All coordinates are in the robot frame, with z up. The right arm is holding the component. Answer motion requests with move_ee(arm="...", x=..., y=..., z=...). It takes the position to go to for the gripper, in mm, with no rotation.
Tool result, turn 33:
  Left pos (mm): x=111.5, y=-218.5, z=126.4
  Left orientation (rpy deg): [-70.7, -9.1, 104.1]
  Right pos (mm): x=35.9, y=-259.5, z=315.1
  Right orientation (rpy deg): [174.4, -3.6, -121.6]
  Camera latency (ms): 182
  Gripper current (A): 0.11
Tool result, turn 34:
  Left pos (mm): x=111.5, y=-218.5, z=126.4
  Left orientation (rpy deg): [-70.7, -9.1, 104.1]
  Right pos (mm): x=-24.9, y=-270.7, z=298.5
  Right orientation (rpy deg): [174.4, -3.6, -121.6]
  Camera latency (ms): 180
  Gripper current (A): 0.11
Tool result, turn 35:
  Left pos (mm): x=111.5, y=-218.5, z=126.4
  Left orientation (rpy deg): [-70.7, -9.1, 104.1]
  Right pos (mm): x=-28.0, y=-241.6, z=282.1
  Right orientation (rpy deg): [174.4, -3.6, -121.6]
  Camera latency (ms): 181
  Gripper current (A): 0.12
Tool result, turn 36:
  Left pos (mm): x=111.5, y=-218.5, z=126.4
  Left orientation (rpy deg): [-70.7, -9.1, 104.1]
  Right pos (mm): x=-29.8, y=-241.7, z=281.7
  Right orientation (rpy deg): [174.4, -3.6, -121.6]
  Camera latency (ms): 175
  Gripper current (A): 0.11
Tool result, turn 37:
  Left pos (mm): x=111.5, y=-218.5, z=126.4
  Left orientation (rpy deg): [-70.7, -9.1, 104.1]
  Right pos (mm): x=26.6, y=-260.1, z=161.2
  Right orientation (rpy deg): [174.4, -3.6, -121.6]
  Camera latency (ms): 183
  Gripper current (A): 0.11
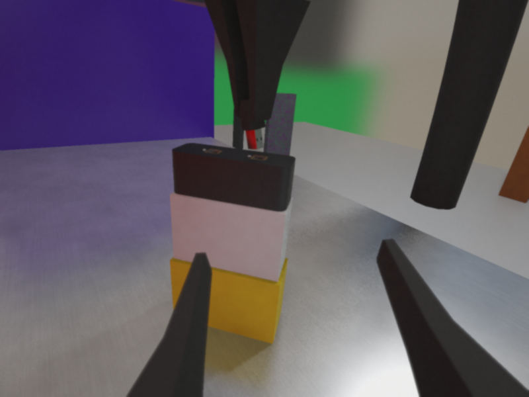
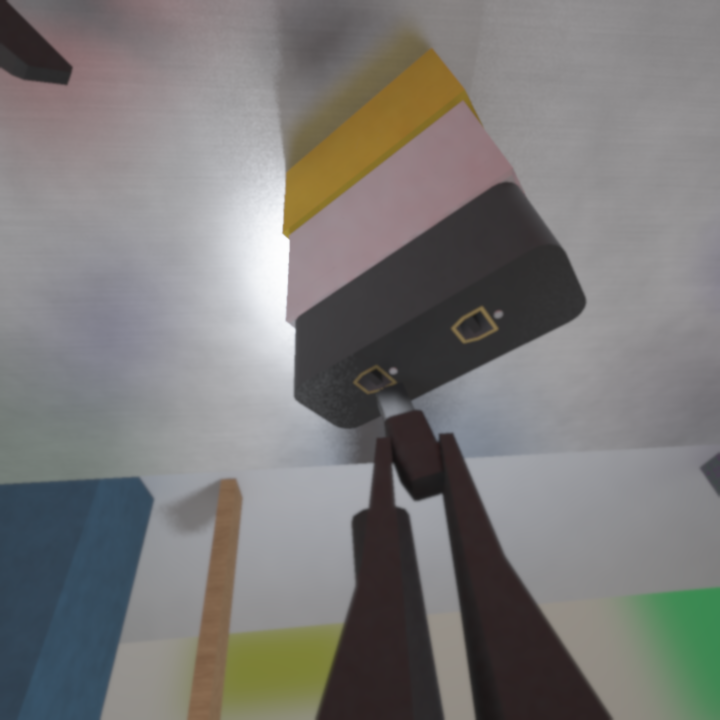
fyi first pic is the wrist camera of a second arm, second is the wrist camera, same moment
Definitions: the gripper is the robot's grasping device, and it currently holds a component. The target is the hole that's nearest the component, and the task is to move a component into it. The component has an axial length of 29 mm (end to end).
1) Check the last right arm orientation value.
[174.4, -3.6, -121.6]
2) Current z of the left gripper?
126.4
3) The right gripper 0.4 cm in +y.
move_ee(arm="right", x=26.6, y=-256.1, z=161.2)
